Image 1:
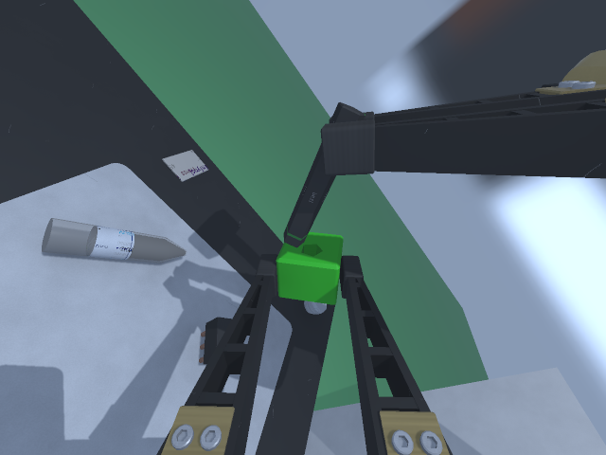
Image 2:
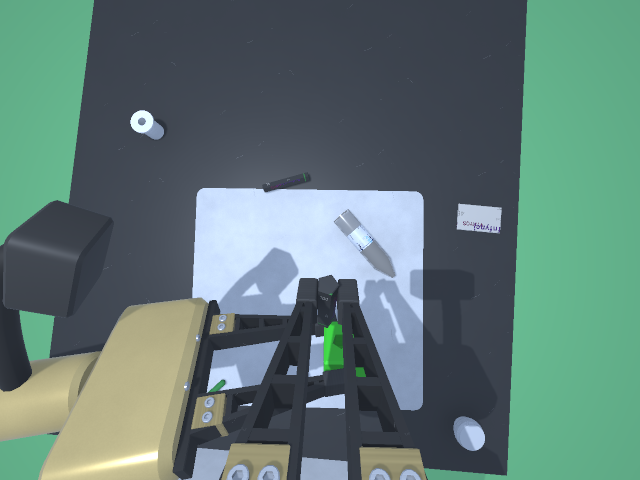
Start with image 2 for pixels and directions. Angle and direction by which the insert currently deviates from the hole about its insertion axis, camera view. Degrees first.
17° counterclockwise
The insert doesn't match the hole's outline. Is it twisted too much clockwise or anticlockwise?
anticlockwise
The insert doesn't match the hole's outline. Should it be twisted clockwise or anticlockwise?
clockwise
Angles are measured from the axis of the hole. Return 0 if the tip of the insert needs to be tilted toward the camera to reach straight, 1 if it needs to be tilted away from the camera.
0
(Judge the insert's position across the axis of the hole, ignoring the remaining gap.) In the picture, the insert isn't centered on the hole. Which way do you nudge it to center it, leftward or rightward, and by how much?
Rightward, 12.0 mm
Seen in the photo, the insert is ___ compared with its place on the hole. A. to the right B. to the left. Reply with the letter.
B
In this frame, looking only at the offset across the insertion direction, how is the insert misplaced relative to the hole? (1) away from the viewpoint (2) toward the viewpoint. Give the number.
1
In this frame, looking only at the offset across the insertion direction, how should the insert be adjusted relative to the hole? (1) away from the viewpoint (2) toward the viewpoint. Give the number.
2
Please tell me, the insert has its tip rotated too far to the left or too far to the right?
Too far to the left.
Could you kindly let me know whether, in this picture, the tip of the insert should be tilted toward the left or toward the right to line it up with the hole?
The tip should be tilted toward the right.
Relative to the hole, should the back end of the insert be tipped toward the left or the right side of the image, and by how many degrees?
Toward the left side, 2 degrees
